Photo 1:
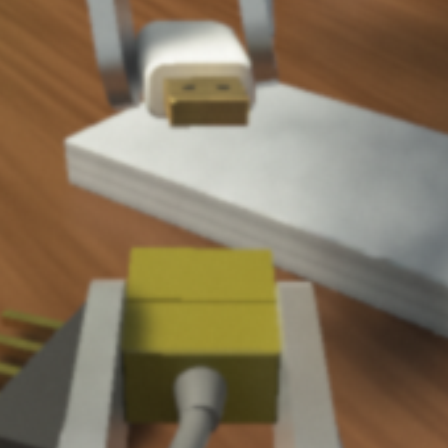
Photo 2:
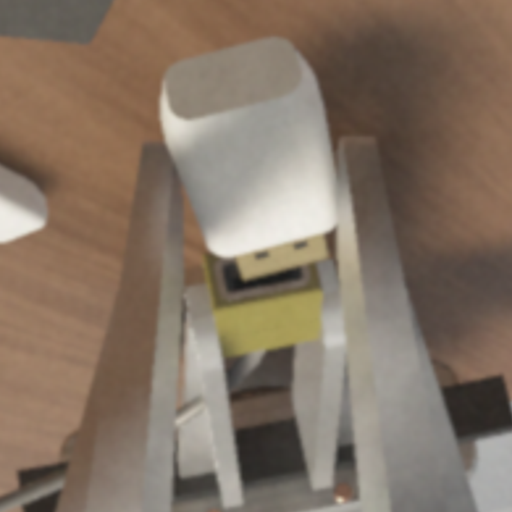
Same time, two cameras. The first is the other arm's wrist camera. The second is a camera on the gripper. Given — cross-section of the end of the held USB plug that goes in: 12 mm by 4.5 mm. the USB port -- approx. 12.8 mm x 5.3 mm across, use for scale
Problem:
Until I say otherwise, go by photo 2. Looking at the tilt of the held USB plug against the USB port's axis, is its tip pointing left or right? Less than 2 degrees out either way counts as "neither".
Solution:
right
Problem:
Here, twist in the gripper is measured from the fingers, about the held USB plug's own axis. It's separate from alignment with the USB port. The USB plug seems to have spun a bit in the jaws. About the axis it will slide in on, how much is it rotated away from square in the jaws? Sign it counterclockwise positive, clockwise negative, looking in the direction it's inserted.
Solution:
11°
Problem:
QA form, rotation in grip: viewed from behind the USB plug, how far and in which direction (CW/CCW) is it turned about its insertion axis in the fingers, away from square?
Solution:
11° CCW
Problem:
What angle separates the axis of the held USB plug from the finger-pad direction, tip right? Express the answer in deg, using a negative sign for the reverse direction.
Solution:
8
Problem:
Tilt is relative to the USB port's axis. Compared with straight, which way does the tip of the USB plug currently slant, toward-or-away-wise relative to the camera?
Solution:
Toward the camera
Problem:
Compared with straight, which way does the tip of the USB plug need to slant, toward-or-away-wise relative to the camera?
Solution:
Away from the camera
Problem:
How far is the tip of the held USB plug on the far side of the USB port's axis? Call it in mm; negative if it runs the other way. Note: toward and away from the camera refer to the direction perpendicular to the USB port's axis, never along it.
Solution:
-10.4
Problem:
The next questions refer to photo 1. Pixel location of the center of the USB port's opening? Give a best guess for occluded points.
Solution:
[201, 281]
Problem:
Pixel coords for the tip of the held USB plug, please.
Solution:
[210, 113]
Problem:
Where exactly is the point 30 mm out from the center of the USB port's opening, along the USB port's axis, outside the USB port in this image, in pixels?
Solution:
[201, 181]
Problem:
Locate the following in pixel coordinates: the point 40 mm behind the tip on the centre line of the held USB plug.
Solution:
[183, 45]
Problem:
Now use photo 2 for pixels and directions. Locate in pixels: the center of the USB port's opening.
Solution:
[262, 272]
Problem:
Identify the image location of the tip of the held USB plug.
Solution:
[283, 255]
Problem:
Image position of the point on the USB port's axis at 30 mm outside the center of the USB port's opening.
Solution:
[259, 190]
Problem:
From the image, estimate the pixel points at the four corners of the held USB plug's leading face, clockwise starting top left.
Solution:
[237, 252], [321, 229], [329, 258], [244, 280]
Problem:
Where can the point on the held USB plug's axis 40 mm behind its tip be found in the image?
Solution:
[235, 89]
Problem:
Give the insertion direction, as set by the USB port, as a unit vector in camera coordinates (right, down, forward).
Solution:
[-0.01, 0.42, 0.91]
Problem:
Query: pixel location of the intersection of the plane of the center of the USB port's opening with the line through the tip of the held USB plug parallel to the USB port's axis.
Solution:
[282, 331]
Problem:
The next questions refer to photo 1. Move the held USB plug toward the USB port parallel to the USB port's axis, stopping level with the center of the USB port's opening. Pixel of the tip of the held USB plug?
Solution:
[210, 208]
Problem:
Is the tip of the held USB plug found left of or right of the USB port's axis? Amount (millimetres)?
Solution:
right, 1.2 mm
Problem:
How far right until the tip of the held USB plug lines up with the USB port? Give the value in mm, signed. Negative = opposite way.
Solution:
-1.2
